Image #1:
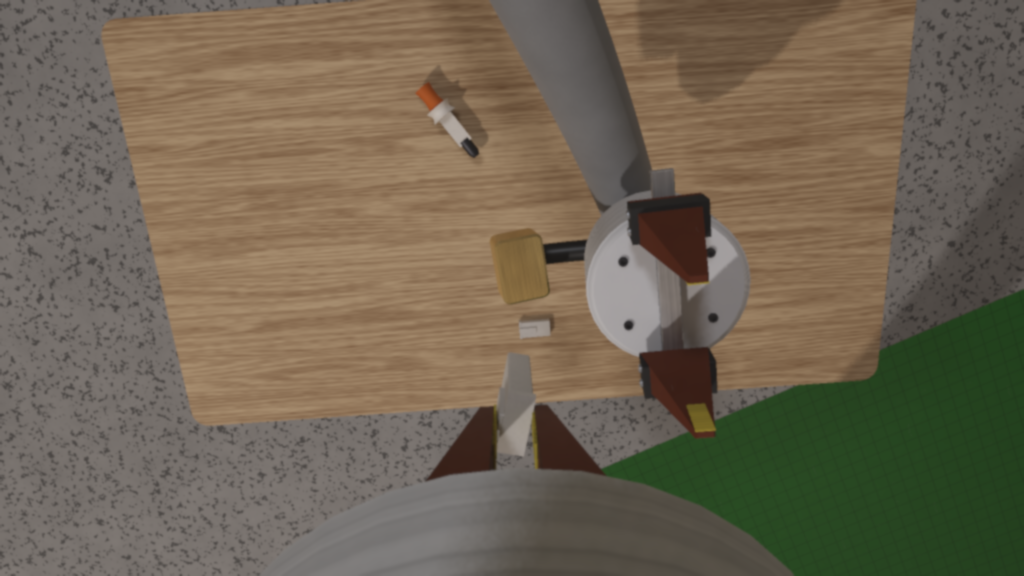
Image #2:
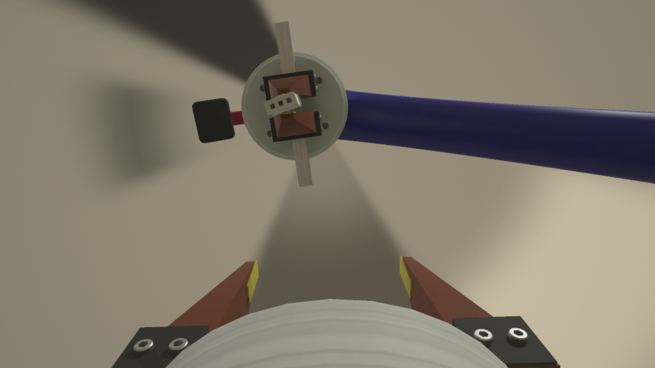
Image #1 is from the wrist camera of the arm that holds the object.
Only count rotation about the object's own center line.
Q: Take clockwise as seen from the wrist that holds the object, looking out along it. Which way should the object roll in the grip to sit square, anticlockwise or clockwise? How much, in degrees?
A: 12° anticlockwise
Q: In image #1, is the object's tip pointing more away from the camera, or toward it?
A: Away
